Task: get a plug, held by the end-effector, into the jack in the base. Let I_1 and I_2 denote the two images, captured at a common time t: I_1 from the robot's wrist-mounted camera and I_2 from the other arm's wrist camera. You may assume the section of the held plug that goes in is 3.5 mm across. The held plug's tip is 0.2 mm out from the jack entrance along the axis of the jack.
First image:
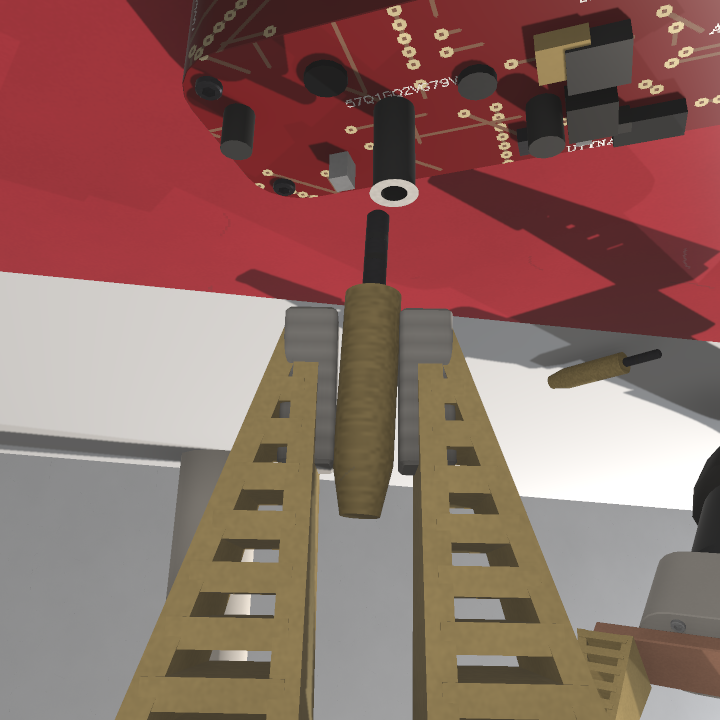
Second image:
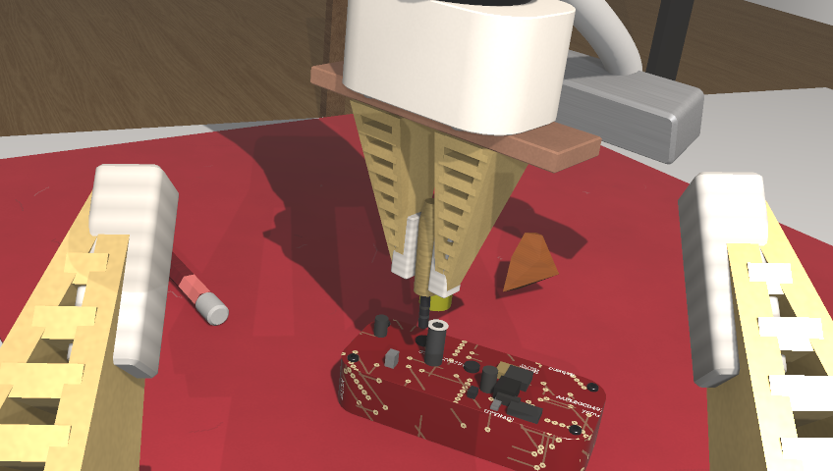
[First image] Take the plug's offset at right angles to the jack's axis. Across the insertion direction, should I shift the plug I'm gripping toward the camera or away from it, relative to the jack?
I should shift it toward the camera.

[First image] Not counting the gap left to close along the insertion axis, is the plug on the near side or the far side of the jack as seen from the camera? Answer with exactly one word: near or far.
far

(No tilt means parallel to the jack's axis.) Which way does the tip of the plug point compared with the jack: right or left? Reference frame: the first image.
Right

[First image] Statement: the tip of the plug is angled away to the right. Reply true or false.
true

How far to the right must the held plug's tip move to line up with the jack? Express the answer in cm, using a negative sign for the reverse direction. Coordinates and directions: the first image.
0.2

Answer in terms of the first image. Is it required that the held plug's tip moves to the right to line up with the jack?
Yes
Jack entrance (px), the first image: [394, 193]
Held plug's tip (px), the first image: [378, 213]
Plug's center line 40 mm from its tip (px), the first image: [362, 469]
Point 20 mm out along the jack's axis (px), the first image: [394, 317]
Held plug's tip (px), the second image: [423, 327]
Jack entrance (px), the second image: [437, 325]
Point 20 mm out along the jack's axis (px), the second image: [444, 273]
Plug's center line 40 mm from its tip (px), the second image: [431, 219]
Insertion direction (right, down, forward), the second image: [-0.10, 0.90, 0.43]
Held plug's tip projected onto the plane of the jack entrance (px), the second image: [423, 327]
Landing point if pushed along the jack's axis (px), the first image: [378, 212]
